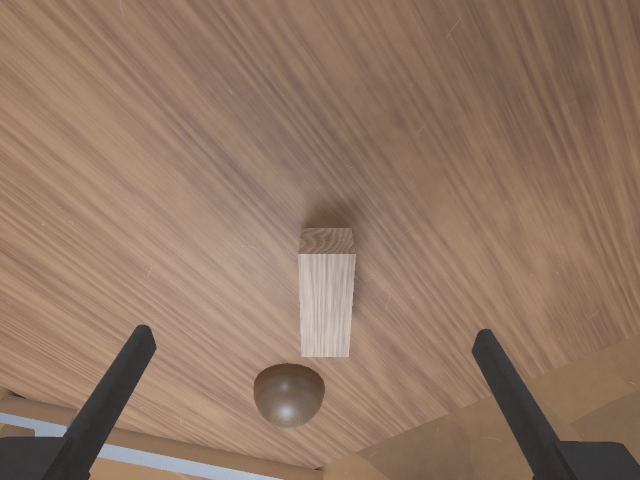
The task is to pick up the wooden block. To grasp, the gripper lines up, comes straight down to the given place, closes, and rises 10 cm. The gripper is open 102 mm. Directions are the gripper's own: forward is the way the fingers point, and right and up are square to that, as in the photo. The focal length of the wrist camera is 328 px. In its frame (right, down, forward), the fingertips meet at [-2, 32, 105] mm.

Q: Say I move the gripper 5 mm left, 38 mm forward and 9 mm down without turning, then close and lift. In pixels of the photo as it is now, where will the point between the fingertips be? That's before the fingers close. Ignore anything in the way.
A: [304, 287]

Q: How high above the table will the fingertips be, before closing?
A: 12 mm

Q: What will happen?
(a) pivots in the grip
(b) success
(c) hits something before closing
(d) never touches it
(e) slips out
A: b
